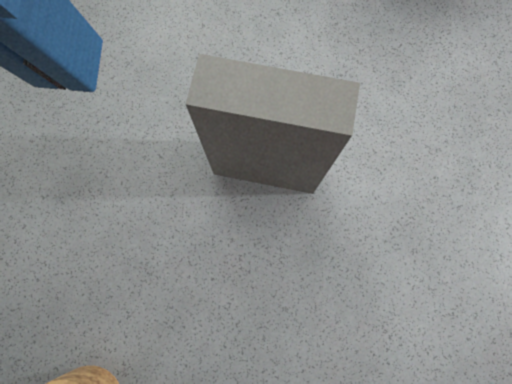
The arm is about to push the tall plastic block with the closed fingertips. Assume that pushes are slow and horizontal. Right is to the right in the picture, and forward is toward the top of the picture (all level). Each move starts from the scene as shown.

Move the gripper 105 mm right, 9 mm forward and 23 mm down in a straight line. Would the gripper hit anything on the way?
Yes.

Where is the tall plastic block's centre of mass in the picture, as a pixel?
[269, 139]

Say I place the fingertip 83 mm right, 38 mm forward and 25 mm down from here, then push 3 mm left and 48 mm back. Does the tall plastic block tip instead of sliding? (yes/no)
yes
